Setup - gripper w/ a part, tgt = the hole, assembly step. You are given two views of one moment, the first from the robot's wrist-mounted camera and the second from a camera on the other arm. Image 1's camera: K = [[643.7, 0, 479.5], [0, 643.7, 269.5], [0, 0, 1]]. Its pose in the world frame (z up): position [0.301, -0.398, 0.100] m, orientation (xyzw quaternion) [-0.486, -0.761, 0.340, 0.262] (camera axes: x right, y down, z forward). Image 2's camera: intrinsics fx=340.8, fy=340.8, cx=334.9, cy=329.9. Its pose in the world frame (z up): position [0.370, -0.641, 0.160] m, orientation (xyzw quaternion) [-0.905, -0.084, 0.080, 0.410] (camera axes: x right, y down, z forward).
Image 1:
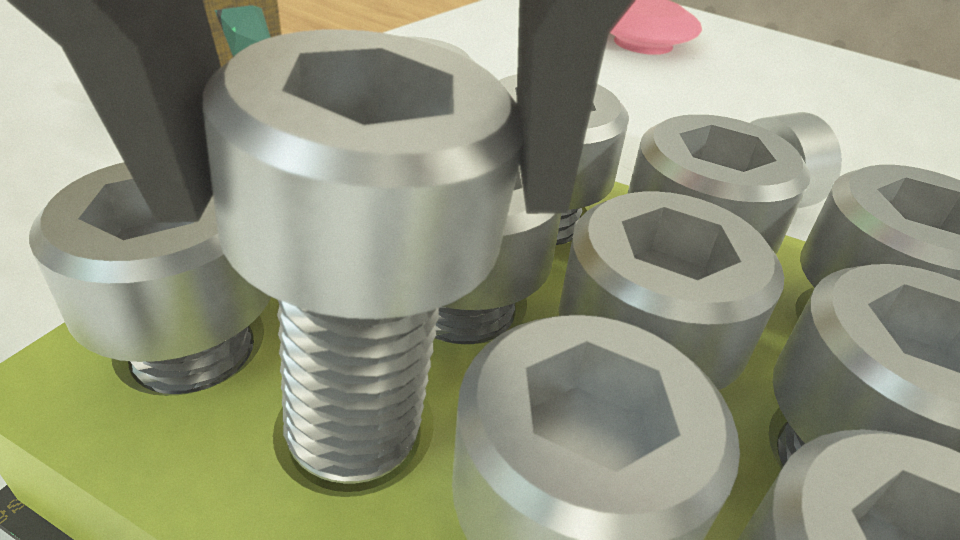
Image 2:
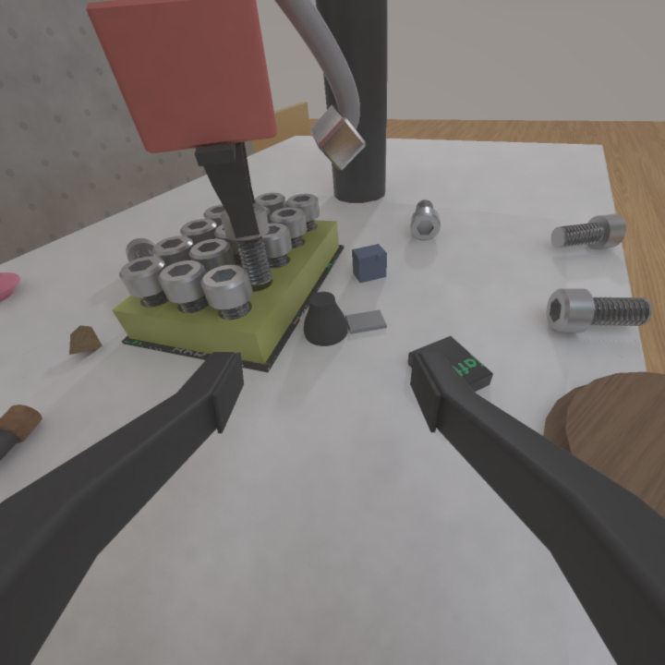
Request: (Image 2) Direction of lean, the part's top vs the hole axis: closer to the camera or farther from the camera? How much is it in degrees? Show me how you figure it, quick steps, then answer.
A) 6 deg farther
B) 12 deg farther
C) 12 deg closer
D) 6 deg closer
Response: Lower end at (259, 279)
30 mm back along its center line: (250, 243)
If it were straight, that would be at (250, 244)
The difference has a component of 1.7 px farther from the camera
At about 0.59 px/mm, that's 1.7 / 0.59 = 2.9 mm
Its top leans asin(2.9 / 30) = 6° that way, so its lower end points closer to the camera
Answer: A
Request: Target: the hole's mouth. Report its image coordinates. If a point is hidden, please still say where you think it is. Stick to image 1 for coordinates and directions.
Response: (354, 425)
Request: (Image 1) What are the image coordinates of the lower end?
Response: (352, 428)
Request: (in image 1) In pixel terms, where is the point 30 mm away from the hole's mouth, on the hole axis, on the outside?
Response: (341, 277)
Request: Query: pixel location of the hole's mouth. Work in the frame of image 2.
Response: (257, 282)
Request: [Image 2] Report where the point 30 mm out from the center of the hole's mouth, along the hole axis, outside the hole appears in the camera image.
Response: (248, 248)
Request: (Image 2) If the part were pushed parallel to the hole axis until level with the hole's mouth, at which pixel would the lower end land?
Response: (260, 282)
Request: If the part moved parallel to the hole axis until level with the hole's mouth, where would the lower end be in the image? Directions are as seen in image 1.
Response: (353, 437)
